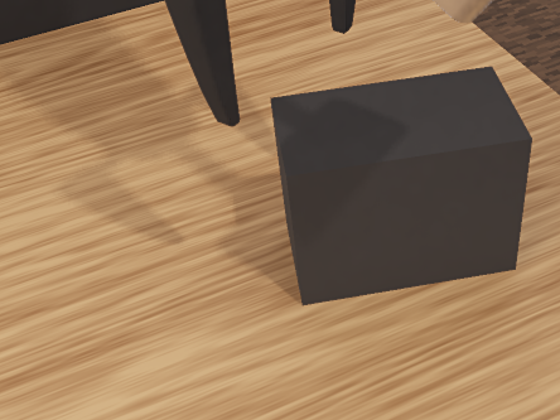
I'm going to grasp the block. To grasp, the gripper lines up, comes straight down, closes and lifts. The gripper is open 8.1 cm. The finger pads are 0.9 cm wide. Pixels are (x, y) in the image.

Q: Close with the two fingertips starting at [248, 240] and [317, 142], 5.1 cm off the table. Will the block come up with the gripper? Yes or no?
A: No
